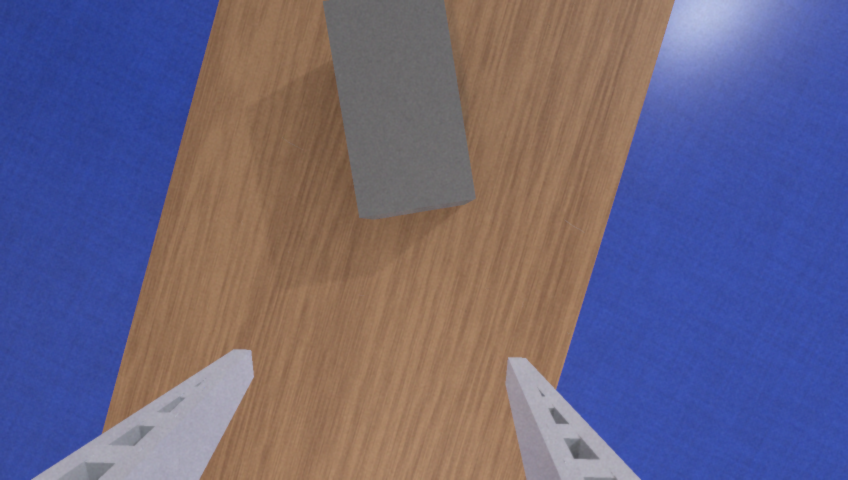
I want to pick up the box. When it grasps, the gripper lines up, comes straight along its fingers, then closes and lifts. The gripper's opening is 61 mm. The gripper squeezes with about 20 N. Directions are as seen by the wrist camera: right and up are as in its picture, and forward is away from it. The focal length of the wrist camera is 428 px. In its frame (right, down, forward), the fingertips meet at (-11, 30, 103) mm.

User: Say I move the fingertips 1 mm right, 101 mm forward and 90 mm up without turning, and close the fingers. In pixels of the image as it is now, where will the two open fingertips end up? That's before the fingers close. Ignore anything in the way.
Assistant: (338, 113) and (466, 116)

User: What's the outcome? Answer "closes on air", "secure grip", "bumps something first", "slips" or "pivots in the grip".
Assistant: secure grip

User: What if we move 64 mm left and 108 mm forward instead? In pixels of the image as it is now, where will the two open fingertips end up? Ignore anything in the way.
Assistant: (210, 300) and (333, 303)

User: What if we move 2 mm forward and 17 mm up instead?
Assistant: (256, 291) and (505, 299)

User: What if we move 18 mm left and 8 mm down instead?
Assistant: (178, 395) and (432, 403)

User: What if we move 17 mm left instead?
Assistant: (179, 363) and (434, 370)
